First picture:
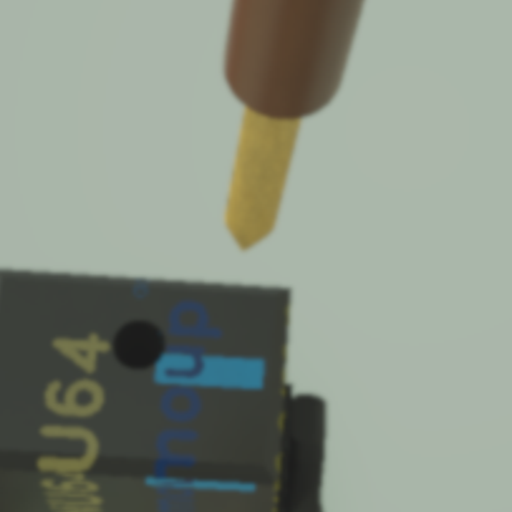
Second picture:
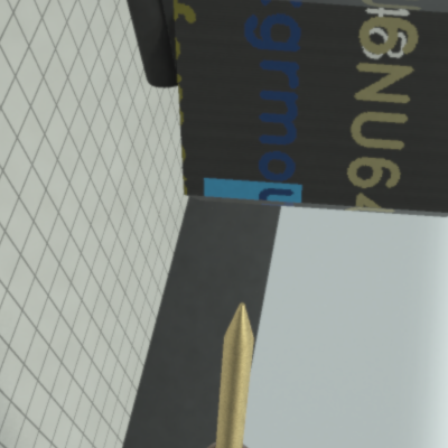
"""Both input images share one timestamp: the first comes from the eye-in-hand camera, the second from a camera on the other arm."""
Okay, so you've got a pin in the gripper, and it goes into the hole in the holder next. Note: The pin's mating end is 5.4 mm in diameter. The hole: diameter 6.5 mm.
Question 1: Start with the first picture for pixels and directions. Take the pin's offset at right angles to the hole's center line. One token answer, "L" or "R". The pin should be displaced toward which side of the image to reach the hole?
L

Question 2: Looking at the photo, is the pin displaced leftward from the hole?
No

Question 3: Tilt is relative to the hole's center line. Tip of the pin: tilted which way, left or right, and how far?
4.1° to the left

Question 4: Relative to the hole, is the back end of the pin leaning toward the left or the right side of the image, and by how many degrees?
Toward the right side, 4.1 degrees
